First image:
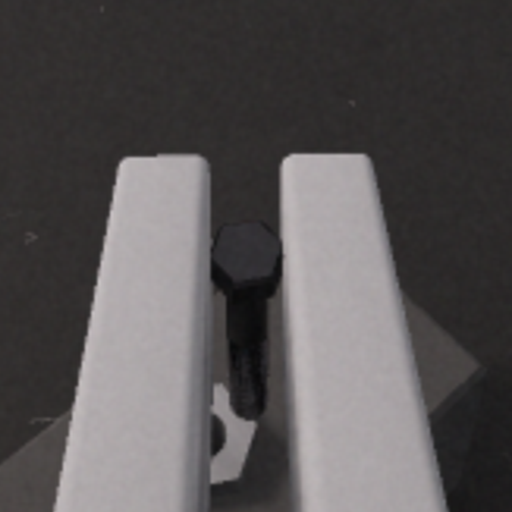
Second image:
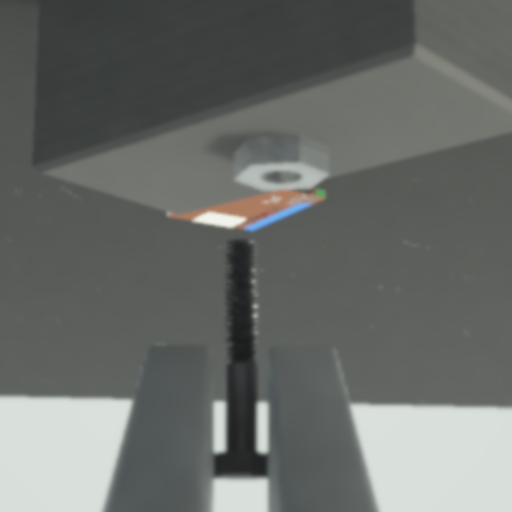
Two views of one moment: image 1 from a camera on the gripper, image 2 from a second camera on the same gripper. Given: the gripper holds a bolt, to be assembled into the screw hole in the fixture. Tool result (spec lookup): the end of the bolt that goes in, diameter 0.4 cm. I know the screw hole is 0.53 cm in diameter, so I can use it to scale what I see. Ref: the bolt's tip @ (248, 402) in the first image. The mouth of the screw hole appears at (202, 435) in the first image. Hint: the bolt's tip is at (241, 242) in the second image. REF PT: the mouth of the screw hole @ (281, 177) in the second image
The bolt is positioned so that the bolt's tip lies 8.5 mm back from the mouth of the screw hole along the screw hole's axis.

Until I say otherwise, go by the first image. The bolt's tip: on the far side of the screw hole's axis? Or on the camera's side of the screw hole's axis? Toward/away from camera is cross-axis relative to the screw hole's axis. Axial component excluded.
Camera's side
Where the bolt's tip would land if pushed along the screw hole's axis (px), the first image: (248, 439)
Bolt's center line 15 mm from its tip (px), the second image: (241, 365)
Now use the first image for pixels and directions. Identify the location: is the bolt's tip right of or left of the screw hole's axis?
Right
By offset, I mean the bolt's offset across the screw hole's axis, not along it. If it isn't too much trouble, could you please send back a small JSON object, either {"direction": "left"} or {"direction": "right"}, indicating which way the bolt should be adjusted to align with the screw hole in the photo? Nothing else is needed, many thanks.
{"direction": "left"}
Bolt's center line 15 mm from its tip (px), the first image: (247, 328)
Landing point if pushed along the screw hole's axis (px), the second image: (241, 175)
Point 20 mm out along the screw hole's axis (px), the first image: (195, 342)
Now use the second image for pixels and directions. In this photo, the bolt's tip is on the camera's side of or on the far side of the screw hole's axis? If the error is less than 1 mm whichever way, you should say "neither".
neither
